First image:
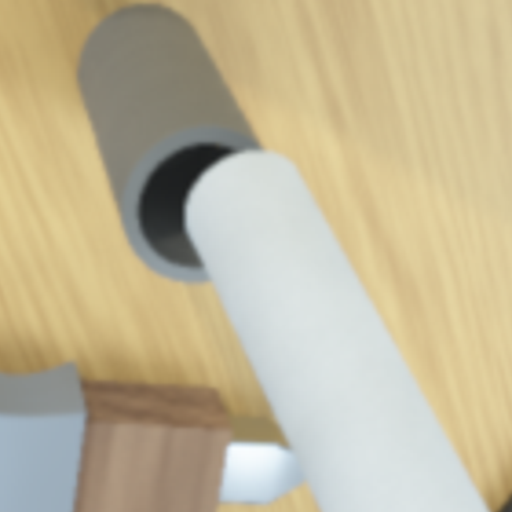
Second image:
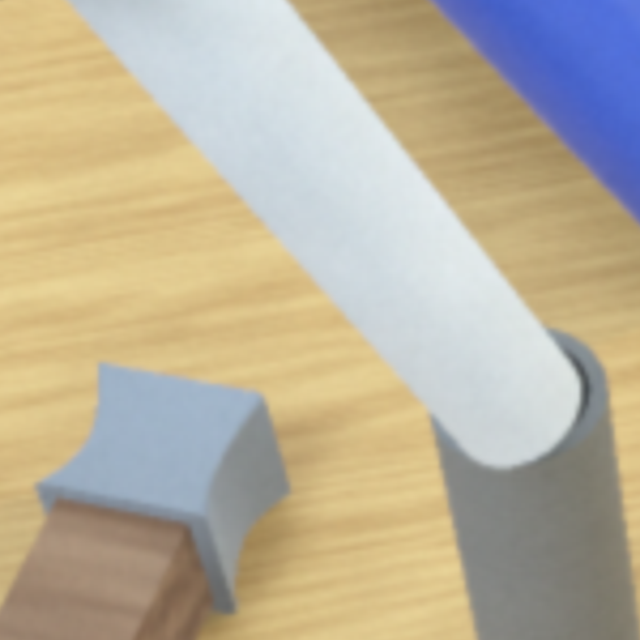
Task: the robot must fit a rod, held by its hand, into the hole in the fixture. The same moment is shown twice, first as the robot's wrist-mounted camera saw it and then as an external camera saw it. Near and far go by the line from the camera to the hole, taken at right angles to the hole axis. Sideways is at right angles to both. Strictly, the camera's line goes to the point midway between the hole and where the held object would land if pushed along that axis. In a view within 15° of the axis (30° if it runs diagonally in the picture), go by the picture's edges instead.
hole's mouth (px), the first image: (201, 206)
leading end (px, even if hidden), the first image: (239, 195)
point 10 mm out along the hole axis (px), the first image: (214, 237)
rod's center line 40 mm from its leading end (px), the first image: (364, 438)
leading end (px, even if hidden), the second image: (524, 415)
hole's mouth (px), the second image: (517, 393)
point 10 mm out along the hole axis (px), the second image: (506, 326)
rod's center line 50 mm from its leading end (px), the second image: (273, 112)
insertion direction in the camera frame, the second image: [0.04, 0.63, 0.77]
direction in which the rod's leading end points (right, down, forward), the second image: [0.34, 0.50, 0.80]
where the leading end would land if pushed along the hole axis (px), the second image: (526, 426)
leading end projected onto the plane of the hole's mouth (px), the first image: (236, 190)

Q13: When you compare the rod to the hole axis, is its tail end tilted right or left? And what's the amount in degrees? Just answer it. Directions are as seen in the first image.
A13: right, 1°

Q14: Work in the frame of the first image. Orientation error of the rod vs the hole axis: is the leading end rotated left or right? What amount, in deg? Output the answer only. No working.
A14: left, 1°

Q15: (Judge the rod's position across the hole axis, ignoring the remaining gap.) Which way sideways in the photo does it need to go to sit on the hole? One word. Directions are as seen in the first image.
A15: left

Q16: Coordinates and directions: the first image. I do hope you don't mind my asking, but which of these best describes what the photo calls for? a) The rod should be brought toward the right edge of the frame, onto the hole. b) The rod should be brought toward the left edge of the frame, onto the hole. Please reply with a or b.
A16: b

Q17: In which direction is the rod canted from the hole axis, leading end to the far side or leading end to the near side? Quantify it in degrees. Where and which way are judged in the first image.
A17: near side, 19°

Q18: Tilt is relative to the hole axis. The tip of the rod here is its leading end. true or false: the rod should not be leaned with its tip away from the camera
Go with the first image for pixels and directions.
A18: false

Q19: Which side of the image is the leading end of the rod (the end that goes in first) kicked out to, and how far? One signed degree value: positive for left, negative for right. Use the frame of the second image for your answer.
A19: -19°

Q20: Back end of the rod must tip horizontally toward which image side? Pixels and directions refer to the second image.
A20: Right

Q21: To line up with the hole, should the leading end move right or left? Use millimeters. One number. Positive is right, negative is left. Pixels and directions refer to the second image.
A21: 0
